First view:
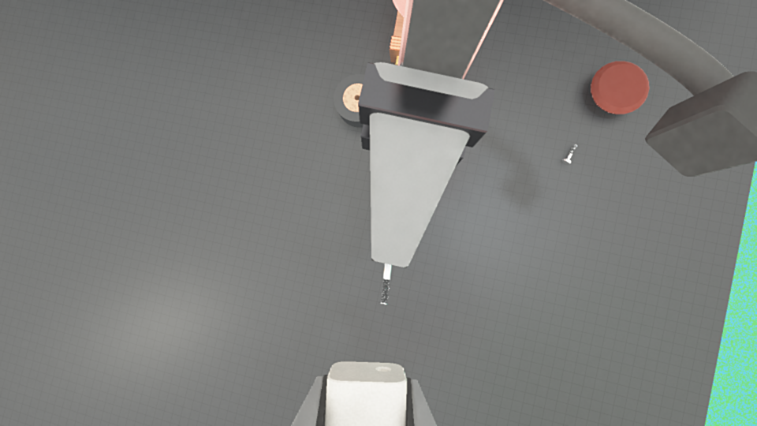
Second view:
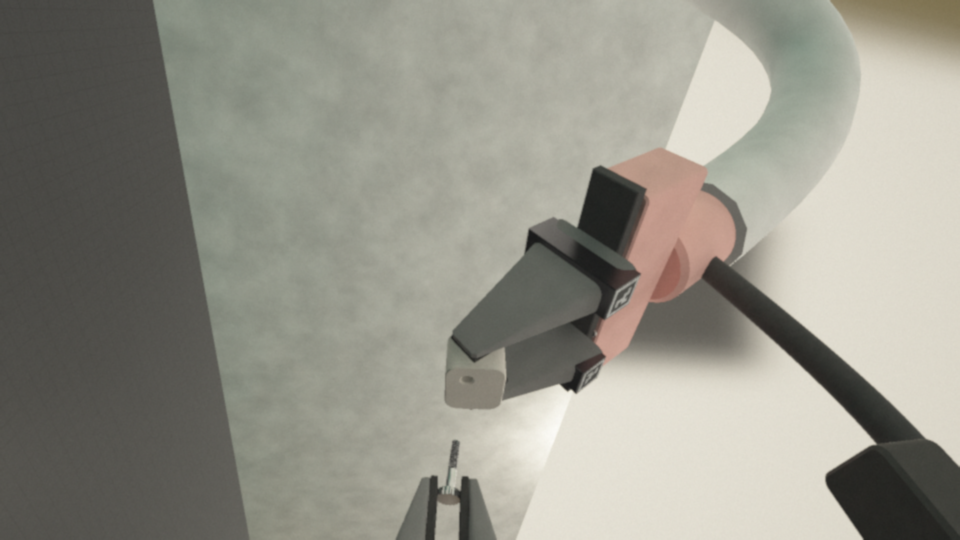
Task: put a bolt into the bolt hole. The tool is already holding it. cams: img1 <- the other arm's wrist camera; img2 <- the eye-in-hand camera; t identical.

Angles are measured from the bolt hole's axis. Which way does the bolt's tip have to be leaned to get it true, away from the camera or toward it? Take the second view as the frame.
Toward

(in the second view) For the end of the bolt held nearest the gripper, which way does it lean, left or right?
left

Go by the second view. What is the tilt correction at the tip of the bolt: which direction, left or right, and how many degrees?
Left, 5°

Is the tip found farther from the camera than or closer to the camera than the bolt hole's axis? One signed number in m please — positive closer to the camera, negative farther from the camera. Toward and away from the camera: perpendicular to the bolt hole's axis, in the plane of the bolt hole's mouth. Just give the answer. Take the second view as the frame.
-0.0005

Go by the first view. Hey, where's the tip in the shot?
[383, 303]

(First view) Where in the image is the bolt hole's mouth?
[383, 369]

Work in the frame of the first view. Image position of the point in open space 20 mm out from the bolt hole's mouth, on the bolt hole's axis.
[385, 314]

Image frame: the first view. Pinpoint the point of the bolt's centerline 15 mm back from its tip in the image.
[387, 265]

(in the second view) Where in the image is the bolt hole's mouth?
[467, 380]

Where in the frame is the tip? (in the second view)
[456, 441]

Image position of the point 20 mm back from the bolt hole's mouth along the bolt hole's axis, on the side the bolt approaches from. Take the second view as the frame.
[465, 431]

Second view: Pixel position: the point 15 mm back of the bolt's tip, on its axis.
[449, 487]

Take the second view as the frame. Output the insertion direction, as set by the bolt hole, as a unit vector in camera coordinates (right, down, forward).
[0.00, -0.65, 0.76]

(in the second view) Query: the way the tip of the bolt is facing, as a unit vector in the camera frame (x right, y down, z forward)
[0.08, -0.59, 0.81]

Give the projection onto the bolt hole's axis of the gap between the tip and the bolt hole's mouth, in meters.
0.0234 m

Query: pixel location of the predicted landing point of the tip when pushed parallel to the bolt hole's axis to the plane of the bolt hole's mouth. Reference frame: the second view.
[458, 381]

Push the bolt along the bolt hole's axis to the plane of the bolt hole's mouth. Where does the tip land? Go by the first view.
[381, 366]

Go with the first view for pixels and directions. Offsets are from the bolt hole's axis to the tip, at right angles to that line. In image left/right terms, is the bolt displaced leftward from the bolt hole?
Yes
